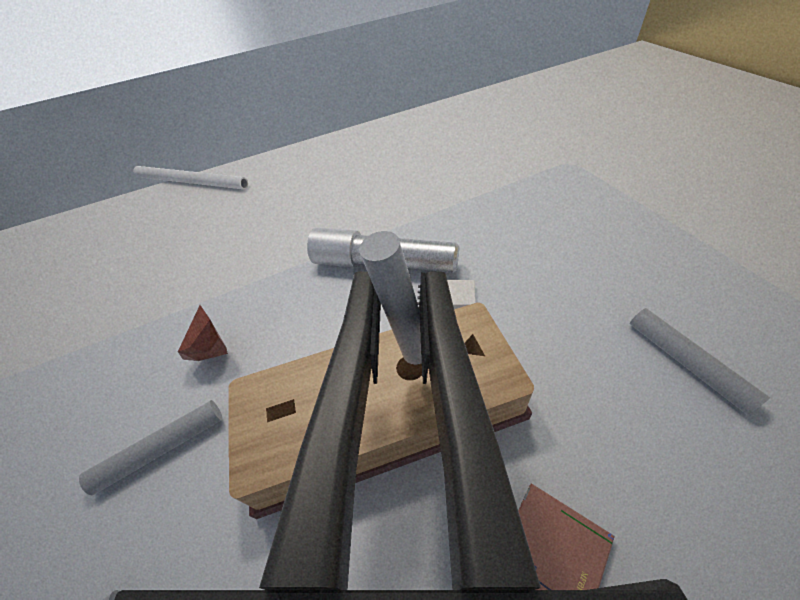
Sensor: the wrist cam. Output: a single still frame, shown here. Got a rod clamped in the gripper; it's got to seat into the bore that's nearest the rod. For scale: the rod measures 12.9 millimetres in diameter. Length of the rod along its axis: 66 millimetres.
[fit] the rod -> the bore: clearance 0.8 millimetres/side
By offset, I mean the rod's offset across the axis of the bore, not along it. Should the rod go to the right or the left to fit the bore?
It should go to the left.
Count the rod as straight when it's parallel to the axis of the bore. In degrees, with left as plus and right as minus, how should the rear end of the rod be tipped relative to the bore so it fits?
-7°
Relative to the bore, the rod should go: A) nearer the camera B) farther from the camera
B
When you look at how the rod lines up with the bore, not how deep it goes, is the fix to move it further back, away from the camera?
Yes
